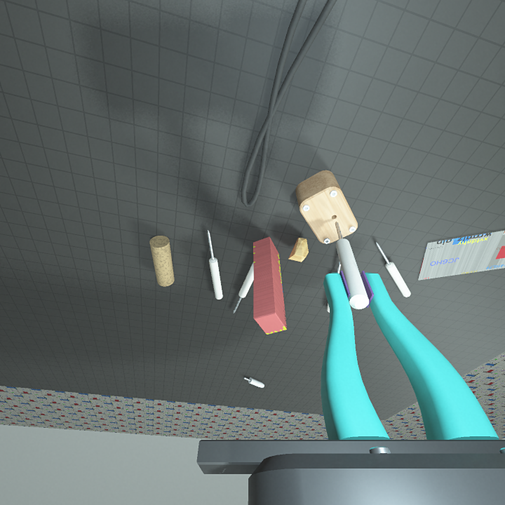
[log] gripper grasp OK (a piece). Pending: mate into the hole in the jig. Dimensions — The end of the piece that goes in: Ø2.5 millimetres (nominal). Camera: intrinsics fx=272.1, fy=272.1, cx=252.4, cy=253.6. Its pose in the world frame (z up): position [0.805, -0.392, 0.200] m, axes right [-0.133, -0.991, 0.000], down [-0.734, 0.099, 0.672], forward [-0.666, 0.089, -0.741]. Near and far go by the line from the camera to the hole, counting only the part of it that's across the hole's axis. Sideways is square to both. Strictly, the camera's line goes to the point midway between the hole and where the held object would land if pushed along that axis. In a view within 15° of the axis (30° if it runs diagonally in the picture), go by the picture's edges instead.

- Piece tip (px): (336, 221)
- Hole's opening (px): (334, 217)
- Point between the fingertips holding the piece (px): (349, 277)
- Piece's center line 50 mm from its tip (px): (345, 254)
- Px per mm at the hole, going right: 1.4
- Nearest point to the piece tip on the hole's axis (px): (335, 221)
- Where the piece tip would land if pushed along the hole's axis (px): (334, 217)

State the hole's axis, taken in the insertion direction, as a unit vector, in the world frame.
[0.00, 0.00, -1.00]

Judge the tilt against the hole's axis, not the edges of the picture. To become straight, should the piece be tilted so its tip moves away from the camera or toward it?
It should be tilted so its tip moves toward the camera.

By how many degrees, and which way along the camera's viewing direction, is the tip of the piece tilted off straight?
15° away from the camera

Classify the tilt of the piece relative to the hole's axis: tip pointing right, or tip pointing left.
Right

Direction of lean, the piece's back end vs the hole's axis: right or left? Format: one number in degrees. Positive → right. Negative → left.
-2

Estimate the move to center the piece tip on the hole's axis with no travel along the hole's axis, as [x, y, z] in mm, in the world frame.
[0.1, 0.2, 0.0]

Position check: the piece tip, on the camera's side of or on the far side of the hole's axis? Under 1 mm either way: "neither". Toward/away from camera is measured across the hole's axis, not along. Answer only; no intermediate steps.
neither
